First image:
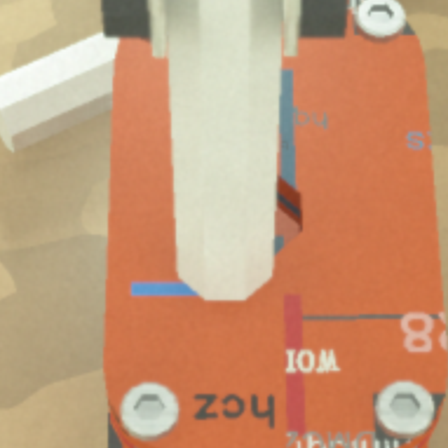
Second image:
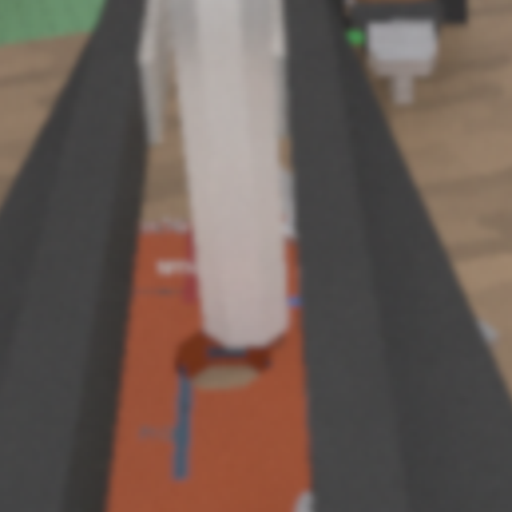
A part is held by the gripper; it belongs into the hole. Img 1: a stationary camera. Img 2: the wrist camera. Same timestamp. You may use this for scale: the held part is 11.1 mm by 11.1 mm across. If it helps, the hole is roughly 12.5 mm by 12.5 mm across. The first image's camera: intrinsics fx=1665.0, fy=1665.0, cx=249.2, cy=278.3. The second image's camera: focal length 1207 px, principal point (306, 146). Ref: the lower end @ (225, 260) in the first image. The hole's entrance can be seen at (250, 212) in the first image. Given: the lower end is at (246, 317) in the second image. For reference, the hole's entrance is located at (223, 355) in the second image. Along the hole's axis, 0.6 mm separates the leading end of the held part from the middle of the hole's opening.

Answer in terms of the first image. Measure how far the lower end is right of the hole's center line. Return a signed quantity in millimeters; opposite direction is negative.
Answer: -3.0
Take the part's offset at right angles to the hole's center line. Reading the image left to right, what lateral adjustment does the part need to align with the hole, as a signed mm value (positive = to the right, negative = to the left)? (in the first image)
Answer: +3.0 mm
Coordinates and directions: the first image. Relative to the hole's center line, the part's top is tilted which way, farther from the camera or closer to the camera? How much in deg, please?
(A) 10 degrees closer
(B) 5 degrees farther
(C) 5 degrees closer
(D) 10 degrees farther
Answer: B
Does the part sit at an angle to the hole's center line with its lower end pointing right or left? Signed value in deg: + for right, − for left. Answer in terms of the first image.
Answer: 0
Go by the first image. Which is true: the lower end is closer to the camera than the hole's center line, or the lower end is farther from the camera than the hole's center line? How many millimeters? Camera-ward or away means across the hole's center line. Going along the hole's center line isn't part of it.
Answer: 7.0 mm closer
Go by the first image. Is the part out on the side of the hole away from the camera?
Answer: No
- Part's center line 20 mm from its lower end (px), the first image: (224, 156)
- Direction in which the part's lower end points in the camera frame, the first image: [-0.01, 0.56, 0.83]
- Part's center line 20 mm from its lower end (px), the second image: (236, 200)
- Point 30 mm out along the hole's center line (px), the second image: (206, 159)
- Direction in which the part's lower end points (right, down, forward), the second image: [0.03, 0.82, 0.58]
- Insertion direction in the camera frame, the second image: [0.03, 0.86, 0.51]
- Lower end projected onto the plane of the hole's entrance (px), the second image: (246, 320)
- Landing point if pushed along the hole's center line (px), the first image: (225, 262)
